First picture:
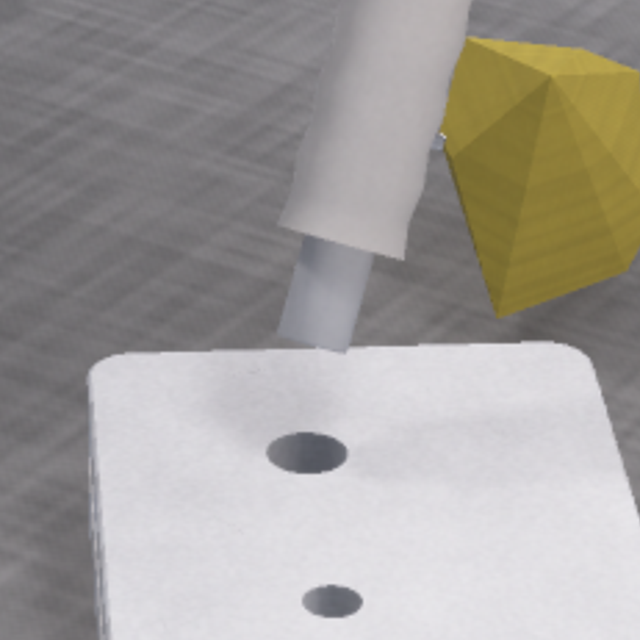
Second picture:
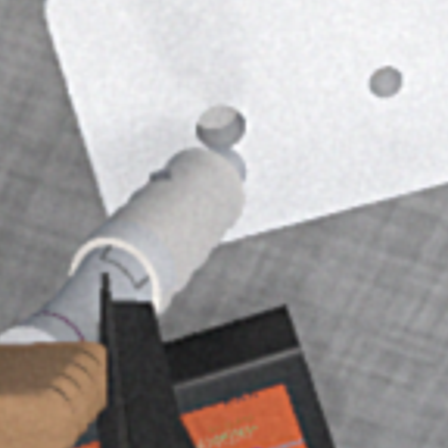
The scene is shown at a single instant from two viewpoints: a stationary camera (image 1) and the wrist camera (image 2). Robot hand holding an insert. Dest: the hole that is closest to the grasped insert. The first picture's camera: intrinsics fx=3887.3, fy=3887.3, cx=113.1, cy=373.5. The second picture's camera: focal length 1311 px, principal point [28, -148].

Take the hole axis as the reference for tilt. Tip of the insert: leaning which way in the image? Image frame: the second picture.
Right

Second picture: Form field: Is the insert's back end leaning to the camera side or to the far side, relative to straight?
The back end leans 20° to the camera side.

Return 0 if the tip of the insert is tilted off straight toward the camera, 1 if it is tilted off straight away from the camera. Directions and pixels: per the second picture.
1

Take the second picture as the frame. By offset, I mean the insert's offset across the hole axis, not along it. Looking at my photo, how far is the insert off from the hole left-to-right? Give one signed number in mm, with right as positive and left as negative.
-1 mm

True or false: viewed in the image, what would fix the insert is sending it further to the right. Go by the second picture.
True
